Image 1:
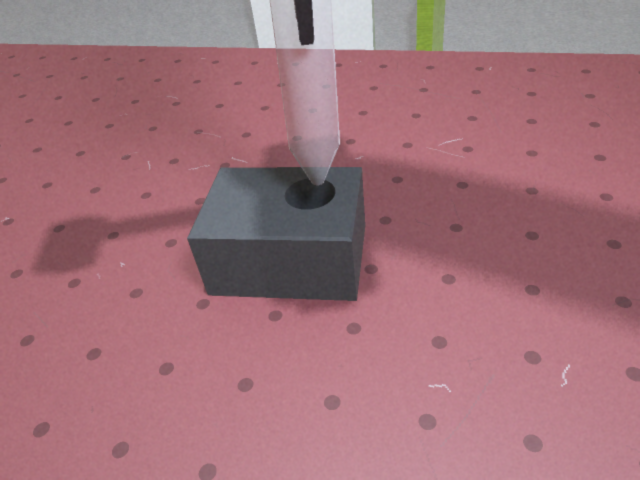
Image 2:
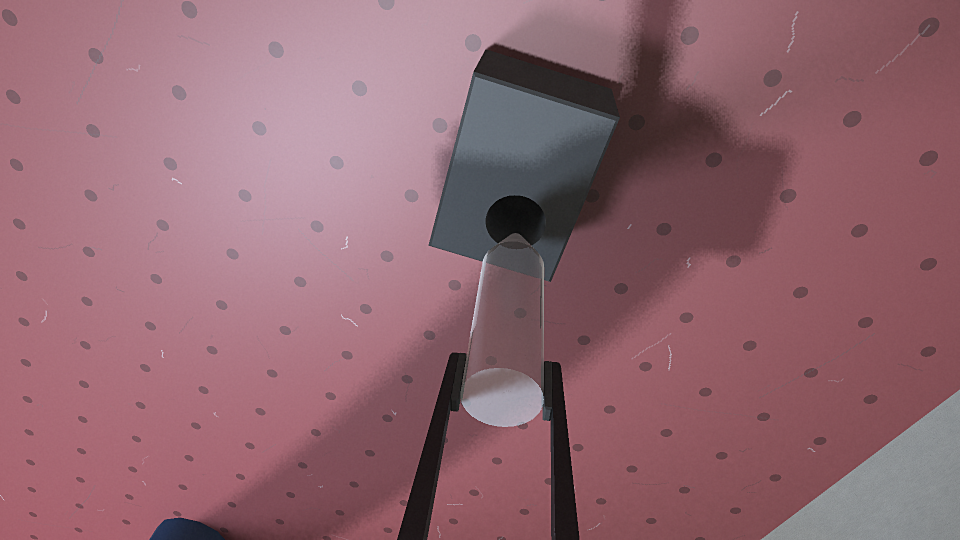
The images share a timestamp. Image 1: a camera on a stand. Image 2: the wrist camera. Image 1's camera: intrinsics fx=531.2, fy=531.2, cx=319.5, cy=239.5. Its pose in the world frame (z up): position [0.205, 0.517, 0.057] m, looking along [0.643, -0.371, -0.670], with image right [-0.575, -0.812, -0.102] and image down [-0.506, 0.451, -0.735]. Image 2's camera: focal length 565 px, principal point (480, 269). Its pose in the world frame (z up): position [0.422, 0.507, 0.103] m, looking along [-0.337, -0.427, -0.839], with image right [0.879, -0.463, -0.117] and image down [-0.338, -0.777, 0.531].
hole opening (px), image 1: (310, 193)
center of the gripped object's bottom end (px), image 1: (317, 181)
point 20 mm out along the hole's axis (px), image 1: (304, 154)
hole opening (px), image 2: (515, 223)
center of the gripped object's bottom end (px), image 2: (515, 239)
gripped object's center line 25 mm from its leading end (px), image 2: (512, 277)
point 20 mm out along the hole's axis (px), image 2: (511, 249)
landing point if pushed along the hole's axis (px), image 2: (516, 232)
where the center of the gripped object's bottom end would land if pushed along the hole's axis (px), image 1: (319, 191)
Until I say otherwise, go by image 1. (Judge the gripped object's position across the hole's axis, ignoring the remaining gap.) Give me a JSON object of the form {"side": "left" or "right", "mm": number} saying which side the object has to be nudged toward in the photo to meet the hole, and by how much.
{"side": "left", "mm": 4.1}
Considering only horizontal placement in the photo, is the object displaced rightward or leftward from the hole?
It's displaced rightward.
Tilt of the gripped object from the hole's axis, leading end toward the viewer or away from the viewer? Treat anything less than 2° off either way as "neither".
neither
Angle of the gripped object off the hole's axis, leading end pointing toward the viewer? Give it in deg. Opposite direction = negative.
1
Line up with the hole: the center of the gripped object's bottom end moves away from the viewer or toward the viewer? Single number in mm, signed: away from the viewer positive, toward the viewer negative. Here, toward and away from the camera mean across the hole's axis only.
-0.6
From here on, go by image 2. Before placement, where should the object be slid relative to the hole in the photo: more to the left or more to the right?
It should be slid more to the left.
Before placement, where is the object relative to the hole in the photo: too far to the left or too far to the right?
It's too far to the right.
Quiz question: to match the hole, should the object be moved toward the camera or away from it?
Toward it
